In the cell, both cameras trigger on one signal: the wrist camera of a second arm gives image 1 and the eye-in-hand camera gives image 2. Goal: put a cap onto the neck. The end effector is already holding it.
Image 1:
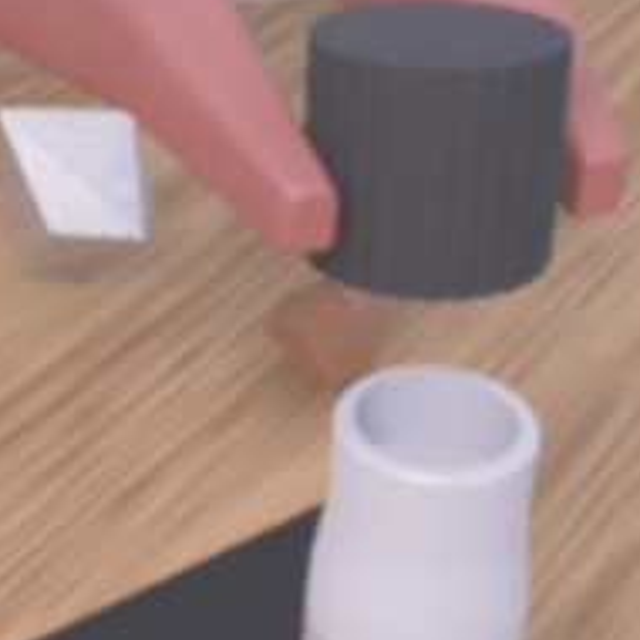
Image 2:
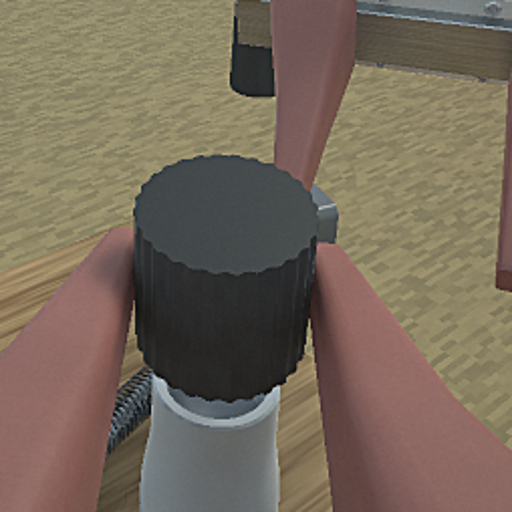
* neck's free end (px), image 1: (436,419)
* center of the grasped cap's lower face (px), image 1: (424,250)
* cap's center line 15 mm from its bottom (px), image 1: (432,136)
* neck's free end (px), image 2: (216,377)
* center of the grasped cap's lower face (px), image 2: (220,330)
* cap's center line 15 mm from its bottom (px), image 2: (223,267)
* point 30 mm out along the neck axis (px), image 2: (224,251)
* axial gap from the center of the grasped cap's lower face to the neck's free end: 19.6 mm
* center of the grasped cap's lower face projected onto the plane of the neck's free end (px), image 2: (214,413)
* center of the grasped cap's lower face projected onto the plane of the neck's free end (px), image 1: (410,379)

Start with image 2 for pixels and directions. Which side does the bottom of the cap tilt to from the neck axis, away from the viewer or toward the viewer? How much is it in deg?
away, 6°

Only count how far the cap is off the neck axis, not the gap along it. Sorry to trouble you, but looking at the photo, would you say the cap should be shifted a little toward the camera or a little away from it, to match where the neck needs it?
away

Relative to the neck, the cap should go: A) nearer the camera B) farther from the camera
B
